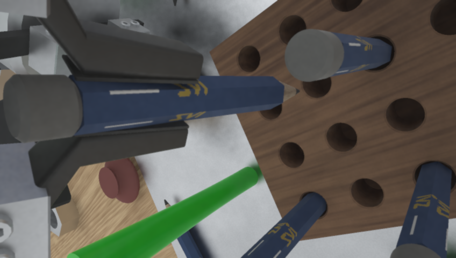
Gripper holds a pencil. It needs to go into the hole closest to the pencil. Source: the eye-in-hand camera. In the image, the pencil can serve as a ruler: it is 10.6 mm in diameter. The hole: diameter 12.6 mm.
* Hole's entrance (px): (316, 83)
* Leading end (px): (298, 91)
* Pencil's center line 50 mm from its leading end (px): (196, 97)
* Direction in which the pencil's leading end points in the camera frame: [0.66, -0.12, 0.74]
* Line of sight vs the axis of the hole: 21 deg
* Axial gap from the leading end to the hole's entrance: 22.5 mm
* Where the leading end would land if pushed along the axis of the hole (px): (320, 85)
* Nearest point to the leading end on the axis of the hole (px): (293, 88)
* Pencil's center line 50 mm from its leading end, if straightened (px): (211, 113)
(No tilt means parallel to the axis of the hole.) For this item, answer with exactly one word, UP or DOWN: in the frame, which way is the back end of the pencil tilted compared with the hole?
UP
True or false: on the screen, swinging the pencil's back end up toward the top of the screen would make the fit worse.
True
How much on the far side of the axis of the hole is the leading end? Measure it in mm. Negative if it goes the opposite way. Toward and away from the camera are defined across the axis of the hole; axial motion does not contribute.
-1.6
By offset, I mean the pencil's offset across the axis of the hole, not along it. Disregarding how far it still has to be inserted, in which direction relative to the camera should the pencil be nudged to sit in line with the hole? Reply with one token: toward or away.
away
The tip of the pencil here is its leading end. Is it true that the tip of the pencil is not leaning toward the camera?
No
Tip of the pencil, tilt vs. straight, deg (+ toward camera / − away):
4°
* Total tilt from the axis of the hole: 7 deg
